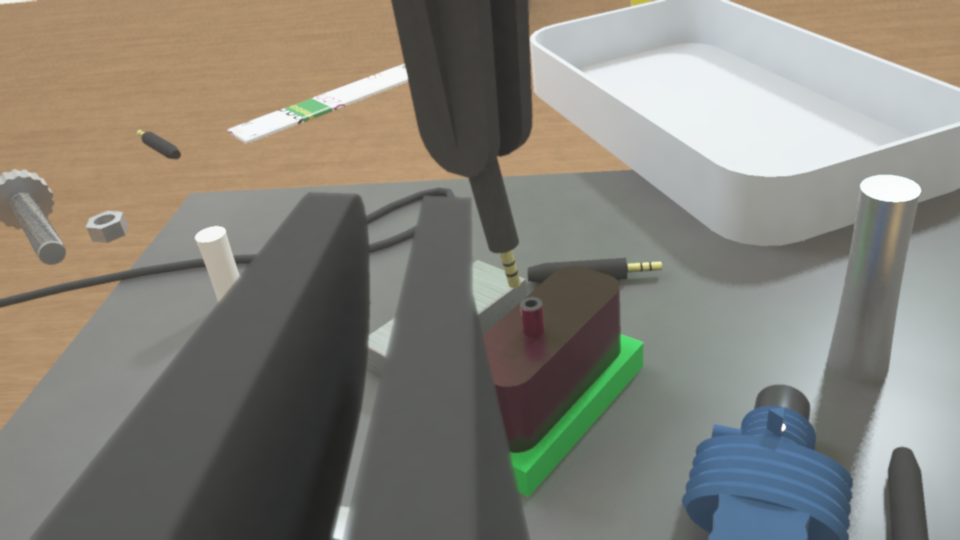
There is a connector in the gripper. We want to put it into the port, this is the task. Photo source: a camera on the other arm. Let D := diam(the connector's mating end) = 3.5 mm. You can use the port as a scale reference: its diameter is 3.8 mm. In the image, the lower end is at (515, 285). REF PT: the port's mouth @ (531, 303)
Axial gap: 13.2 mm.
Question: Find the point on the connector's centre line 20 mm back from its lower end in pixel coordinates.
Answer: (498, 225)
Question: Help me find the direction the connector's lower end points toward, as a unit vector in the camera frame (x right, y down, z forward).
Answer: [0.24, 0.80, 0.55]
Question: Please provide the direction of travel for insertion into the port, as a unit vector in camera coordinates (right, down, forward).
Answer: [0.11, 0.83, 0.55]
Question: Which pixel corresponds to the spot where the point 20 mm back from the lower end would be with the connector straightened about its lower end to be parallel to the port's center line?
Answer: (508, 223)
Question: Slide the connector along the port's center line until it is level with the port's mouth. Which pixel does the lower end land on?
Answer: (519, 323)
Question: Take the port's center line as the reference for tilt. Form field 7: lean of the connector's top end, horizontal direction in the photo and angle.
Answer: Left, 8°
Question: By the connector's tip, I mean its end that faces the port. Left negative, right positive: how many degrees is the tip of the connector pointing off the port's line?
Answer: 8°
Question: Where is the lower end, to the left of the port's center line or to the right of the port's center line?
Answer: left
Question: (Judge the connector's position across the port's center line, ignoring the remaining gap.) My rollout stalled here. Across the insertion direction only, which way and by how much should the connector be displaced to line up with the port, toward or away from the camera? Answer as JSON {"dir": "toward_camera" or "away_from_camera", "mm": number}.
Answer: {"dir": "away_from_camera", "mm": 8.9}
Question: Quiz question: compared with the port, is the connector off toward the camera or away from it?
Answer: Toward it
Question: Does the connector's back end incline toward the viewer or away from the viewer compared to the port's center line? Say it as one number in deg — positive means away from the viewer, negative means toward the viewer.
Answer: -1
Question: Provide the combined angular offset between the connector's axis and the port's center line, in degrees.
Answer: 8
